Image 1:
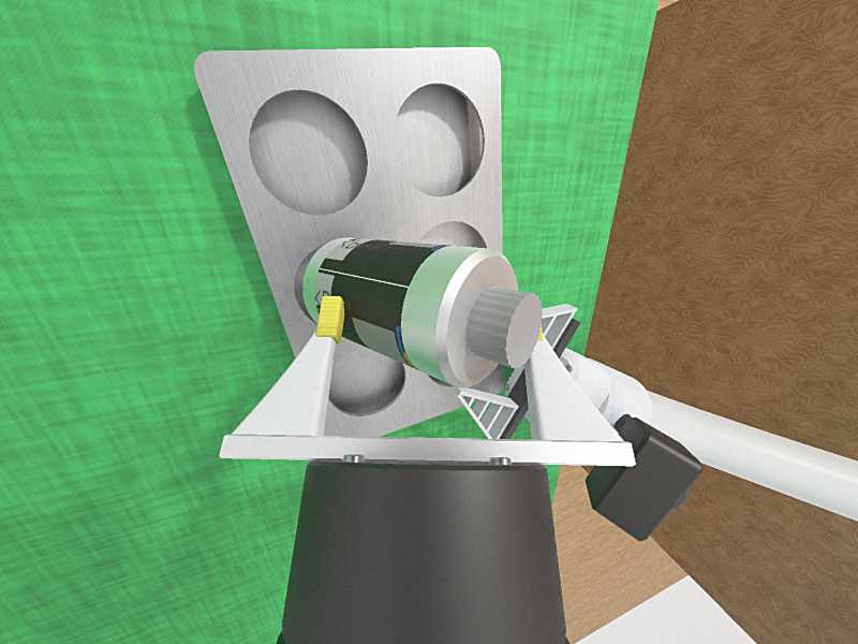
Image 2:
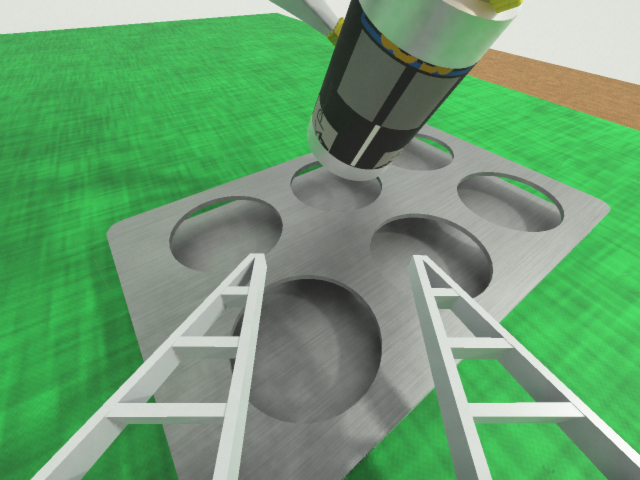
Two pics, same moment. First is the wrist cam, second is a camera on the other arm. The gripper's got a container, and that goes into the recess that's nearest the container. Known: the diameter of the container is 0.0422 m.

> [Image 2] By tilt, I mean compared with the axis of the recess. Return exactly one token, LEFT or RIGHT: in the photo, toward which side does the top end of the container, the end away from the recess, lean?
RIGHT

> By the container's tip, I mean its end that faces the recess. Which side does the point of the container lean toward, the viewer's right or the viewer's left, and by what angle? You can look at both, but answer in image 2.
The viewer's left, 18°

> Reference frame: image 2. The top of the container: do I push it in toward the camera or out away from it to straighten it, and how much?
Out away from the camera, 21 degrees

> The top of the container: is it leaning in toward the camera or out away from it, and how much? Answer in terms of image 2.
In toward the camera, 21 degrees

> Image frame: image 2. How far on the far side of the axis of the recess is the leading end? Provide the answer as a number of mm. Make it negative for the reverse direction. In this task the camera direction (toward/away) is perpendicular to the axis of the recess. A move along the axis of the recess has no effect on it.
4

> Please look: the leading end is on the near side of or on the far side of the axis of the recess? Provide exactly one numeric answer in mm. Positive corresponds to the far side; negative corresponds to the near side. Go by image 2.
4

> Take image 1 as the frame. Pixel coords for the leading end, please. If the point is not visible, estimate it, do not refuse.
(346, 286)

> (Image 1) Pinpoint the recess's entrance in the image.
(344, 288)

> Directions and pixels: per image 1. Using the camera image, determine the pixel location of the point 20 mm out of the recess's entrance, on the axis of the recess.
(349, 301)

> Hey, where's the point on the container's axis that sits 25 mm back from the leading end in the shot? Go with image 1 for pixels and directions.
(382, 295)

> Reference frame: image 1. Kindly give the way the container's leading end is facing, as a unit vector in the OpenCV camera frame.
[-0.74, -0.22, 0.64]

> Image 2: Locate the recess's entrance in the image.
(336, 182)

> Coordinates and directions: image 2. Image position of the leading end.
(348, 144)

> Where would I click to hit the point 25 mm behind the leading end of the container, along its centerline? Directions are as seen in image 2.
(372, 104)

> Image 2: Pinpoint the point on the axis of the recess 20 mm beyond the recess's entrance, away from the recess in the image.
(338, 146)

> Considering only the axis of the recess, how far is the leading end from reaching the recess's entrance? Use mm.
19 mm

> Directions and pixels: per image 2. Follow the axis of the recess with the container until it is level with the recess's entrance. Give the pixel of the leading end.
(346, 178)

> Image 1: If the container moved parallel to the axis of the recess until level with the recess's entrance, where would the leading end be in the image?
(341, 275)
